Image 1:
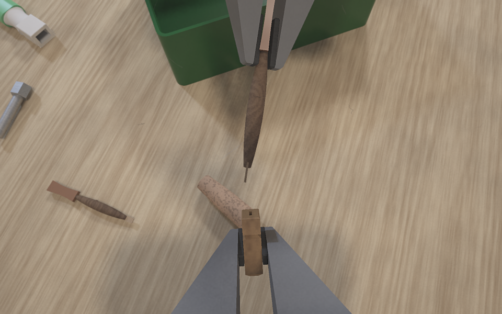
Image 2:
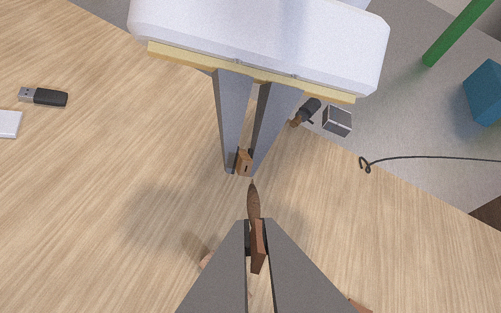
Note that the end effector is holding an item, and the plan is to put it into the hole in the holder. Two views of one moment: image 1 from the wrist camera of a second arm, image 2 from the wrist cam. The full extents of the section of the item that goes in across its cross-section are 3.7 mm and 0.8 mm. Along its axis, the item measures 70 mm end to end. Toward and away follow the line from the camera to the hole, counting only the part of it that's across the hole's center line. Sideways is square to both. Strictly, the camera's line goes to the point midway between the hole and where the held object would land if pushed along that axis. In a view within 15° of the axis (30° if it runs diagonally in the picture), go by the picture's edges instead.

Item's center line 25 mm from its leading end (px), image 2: (253, 202)
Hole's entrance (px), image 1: (250, 213)
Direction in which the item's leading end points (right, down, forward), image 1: [-0.14, 0.97, 0.17]
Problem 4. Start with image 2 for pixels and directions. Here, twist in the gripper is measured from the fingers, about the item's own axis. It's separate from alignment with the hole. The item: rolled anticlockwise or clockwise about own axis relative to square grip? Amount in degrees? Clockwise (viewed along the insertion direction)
Can't tell exactly from this view: probably between 46.0 degrees clockwise and 12.0 degrees clockwise. I'd look again from closer, or from another side.
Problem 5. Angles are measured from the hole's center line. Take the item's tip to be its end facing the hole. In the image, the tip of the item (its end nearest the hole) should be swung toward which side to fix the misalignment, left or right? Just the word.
left
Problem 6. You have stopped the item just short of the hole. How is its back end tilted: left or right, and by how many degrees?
Left, 9.1°
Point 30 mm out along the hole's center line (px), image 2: (259, 192)
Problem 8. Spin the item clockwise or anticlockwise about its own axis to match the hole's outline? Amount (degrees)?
Hard to tell from this view: probably between 13.0 degrees clockwise and 21.0 degrees anticlockwise. I'd look again from closer, or from another side.
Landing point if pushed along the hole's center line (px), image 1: (247, 210)
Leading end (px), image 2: (251, 181)
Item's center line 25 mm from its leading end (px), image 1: (254, 115)
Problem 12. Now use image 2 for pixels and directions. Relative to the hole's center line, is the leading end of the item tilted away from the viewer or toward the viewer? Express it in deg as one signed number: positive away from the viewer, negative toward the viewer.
7.0
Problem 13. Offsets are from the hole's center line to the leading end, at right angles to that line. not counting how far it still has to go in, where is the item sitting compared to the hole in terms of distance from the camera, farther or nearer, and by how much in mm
farther, 2.8 mm
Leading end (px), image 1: (245, 181)
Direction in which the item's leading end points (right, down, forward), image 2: [-0.03, -0.31, 0.95]
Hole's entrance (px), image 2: (246, 168)
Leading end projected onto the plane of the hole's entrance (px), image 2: (246, 173)
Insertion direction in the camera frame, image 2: [-0.22, -0.34, 0.91]
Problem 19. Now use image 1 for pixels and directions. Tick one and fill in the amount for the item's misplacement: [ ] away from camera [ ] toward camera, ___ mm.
Away from camera, 2.7 mm
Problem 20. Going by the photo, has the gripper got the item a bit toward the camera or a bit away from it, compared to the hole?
A bit away from the camera, 2.7 mm.
